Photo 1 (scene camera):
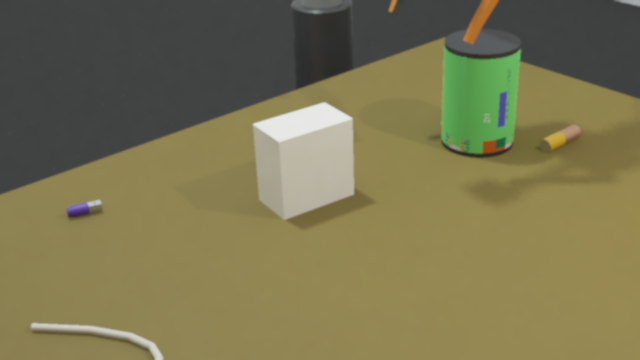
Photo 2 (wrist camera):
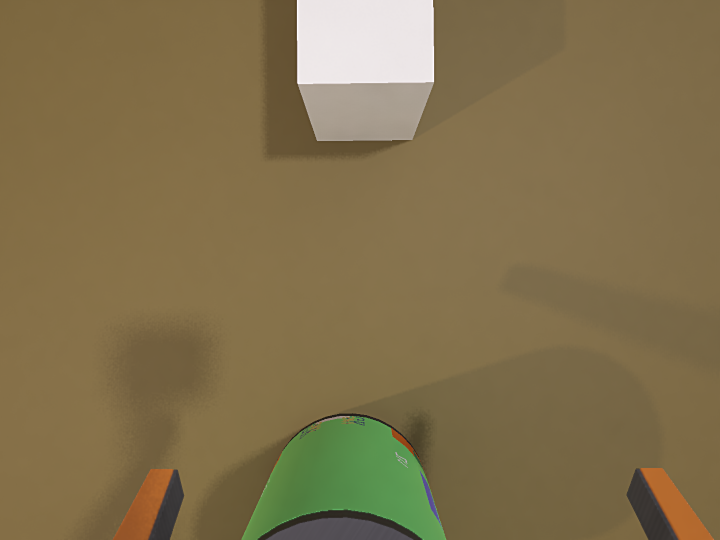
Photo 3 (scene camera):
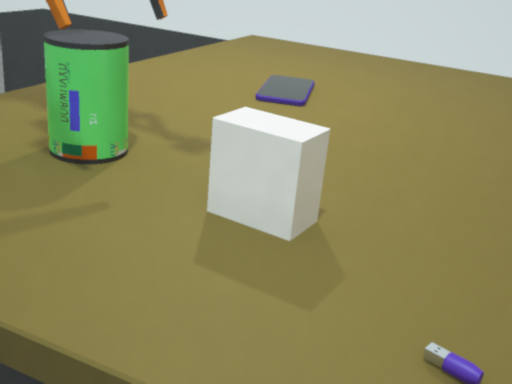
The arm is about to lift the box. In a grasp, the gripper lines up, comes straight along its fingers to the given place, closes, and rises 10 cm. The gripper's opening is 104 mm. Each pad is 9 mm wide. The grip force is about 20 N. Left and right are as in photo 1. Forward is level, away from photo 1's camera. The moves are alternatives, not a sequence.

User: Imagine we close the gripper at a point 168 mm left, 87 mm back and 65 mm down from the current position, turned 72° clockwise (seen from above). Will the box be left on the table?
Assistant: Yes.

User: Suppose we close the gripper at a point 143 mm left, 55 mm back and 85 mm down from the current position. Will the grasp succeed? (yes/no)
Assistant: no

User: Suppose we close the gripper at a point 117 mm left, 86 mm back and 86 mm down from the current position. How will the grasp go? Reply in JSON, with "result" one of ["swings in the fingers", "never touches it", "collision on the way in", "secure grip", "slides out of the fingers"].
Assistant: {"result": "secure grip"}

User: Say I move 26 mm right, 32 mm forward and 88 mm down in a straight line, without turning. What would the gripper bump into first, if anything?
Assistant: The can

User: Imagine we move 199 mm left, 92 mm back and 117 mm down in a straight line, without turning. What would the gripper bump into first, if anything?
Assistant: The box

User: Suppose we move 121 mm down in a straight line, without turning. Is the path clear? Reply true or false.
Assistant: false

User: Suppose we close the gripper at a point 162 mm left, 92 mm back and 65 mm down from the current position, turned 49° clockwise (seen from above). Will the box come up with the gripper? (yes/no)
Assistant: no

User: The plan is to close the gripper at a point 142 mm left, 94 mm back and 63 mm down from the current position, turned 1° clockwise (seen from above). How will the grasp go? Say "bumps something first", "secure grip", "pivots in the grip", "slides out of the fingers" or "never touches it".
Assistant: secure grip

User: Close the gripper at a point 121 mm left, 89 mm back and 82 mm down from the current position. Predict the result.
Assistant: It's held firmly, and lifts cleanly.

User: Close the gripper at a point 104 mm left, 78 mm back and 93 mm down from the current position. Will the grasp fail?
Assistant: No.

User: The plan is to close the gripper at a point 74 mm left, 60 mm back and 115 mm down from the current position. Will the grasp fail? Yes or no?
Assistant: Yes

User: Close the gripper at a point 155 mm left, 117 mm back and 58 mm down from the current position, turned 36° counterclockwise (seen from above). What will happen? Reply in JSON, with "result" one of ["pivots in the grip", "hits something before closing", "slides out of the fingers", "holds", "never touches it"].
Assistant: {"result": "slides out of the fingers"}
